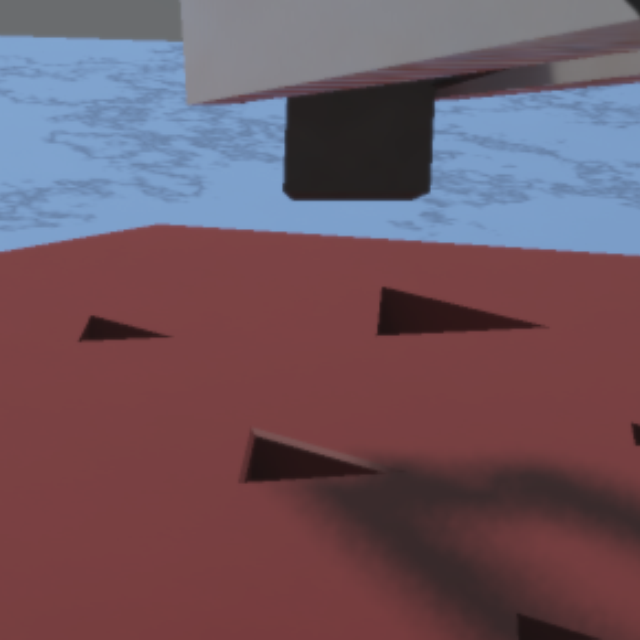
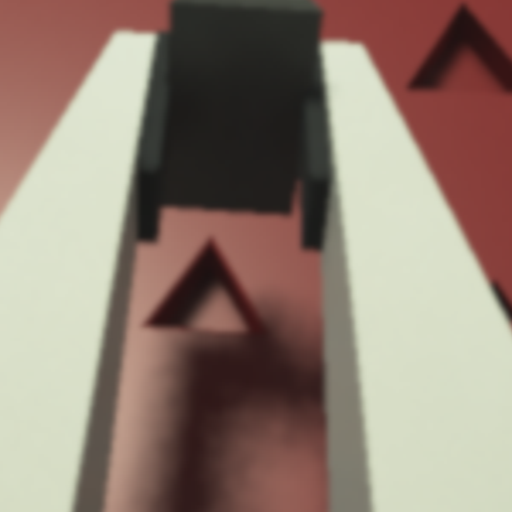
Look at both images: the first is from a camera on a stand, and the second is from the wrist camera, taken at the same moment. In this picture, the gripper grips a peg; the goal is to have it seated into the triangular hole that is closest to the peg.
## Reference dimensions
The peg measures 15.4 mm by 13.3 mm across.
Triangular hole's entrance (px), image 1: [298, 460]
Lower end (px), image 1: [333, 198]
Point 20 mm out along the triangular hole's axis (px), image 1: [319, 257]
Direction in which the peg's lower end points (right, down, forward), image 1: [-0.02, 0.99, 0.15]
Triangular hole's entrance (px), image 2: [207, 298]
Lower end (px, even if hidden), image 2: [226, 189]
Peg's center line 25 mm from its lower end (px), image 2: [243, 27]
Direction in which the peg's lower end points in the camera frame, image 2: [-0.04, 0.77, 0.63]
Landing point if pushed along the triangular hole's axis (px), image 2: [220, 289]
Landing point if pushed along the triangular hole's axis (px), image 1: [307, 454]
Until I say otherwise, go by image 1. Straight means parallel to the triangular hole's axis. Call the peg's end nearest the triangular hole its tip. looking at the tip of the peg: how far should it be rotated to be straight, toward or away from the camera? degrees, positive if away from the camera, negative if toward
+10°
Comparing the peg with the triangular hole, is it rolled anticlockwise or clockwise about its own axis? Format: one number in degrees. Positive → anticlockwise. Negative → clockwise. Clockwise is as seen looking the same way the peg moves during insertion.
0
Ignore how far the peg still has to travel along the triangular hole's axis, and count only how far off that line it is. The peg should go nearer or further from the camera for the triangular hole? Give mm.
Nearer, 2.1 mm.
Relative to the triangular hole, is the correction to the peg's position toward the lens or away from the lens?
Toward the lens
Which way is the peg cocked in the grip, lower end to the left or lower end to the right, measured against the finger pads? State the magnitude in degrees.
Left, 2°
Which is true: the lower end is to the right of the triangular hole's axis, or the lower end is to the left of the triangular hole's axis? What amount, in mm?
Right, 0.8 mm
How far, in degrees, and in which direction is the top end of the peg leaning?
3° to the left
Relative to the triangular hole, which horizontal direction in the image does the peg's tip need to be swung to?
Left
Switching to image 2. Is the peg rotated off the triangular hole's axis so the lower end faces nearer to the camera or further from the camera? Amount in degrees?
Nearer, 10°
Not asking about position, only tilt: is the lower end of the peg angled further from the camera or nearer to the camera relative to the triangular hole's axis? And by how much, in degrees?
Nearer, 10°
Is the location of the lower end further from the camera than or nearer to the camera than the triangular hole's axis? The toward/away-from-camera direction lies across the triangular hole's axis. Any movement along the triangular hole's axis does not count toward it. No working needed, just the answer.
Further
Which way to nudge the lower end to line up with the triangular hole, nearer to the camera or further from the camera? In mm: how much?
Nearer, 1.4 mm
